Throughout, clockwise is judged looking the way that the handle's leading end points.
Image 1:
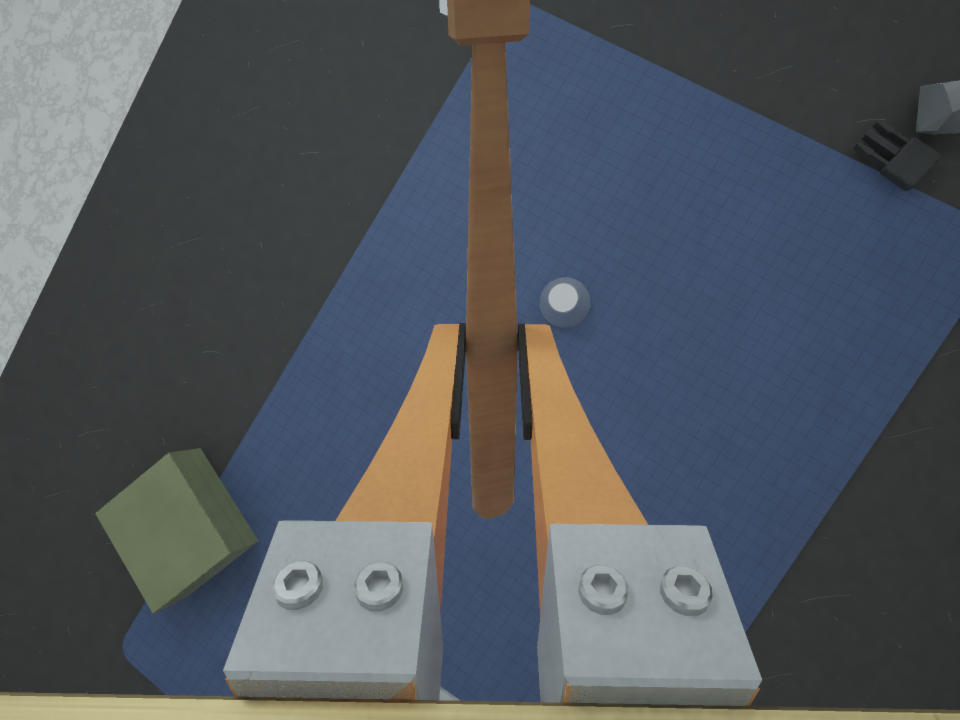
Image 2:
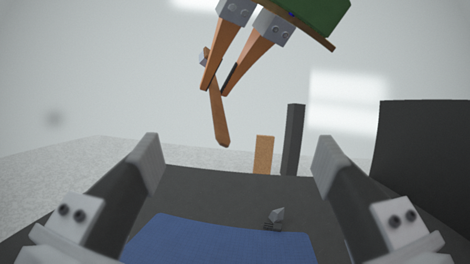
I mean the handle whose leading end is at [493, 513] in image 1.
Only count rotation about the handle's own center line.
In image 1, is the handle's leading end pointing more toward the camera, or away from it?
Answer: Away

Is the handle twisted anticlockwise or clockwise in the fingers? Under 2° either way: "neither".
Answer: Anticlockwise
